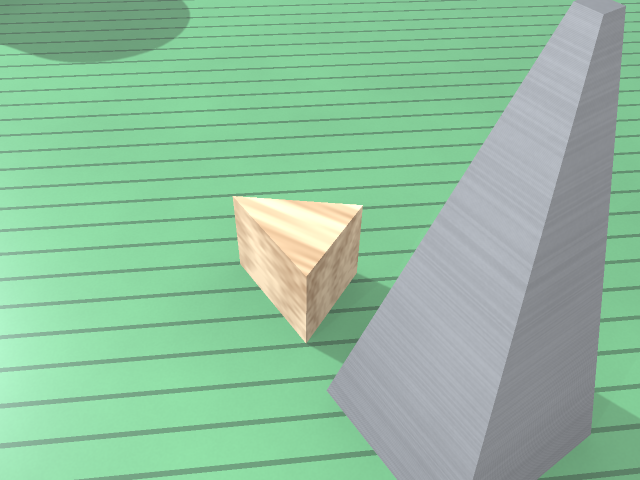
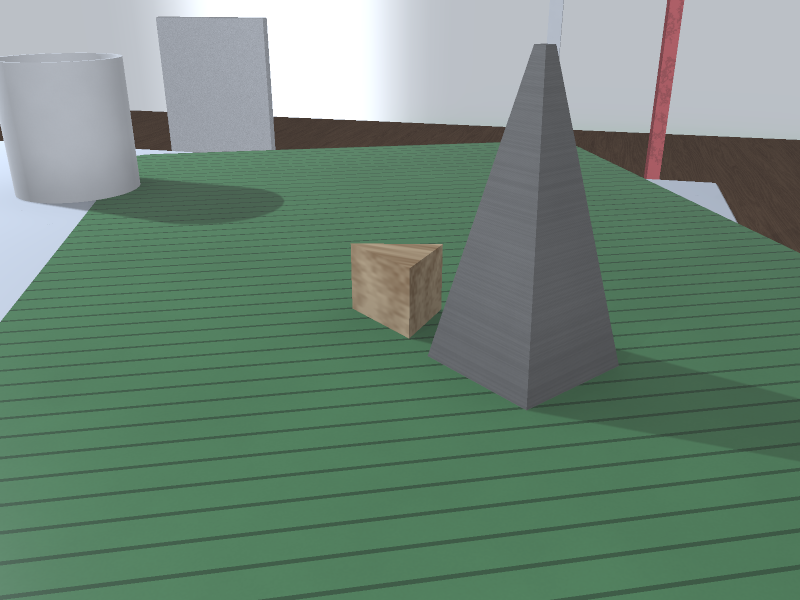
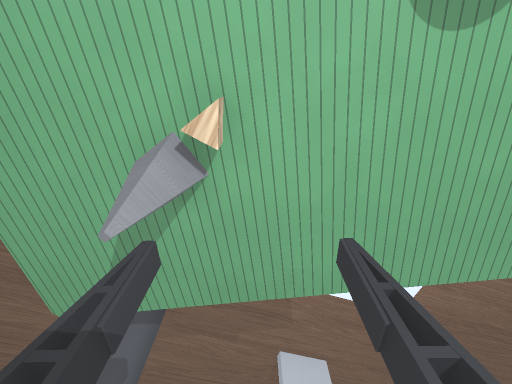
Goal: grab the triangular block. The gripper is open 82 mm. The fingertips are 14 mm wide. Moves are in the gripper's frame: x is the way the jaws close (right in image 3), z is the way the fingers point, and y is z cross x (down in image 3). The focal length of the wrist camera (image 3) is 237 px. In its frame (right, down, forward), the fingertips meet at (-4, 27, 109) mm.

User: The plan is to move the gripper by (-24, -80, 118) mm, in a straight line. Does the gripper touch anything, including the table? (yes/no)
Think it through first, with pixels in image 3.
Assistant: Path of the gripper's tip: (248, 251) to (218, 70)
Height above the table: 138 mm to 20 mm
Nothing is in the way.
Answer: no
